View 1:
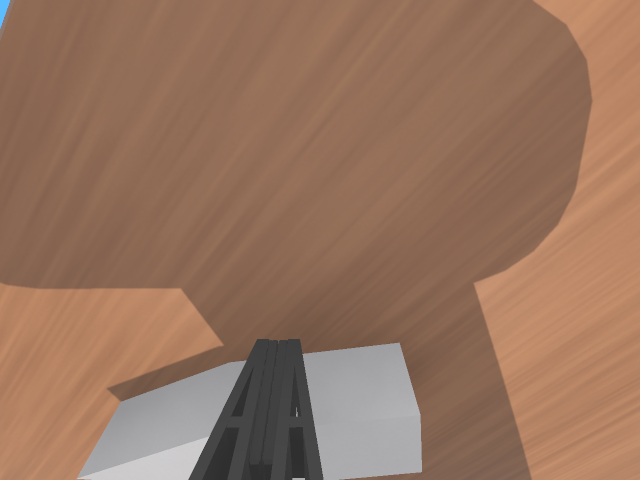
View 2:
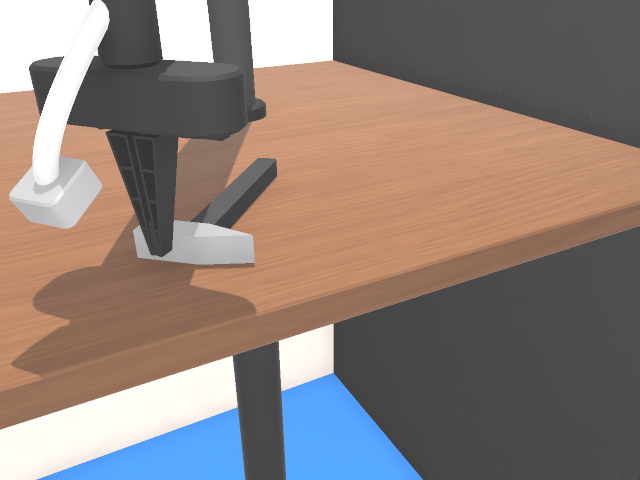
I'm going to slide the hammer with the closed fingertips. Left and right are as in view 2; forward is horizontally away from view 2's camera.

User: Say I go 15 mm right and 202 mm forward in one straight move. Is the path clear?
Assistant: No.
